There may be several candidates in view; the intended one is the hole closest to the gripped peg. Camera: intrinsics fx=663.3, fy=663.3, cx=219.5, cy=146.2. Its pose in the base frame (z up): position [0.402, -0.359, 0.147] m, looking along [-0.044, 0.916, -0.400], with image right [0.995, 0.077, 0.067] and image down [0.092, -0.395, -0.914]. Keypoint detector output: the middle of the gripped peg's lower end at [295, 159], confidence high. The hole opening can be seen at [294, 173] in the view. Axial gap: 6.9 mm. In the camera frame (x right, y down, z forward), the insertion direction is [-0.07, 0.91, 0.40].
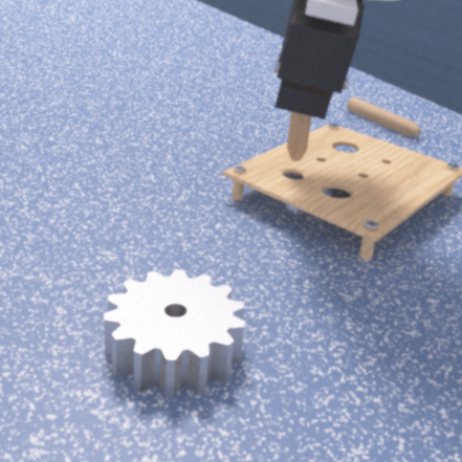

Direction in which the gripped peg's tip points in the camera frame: [-0.07, 0.91, 0.40]
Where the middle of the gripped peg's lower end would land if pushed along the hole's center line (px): [293, 172]

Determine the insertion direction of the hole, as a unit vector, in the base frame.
[0.00, 0.00, -1.00]

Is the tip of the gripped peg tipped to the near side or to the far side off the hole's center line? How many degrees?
0°

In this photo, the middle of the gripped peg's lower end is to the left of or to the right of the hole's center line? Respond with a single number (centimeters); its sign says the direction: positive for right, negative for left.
-0.01

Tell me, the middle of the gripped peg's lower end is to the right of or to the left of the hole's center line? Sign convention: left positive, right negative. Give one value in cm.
0.01

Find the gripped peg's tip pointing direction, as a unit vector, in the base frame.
[0.00, 0.00, -1.00]

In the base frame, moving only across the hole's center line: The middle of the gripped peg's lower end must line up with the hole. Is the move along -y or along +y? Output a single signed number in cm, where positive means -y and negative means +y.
0.10
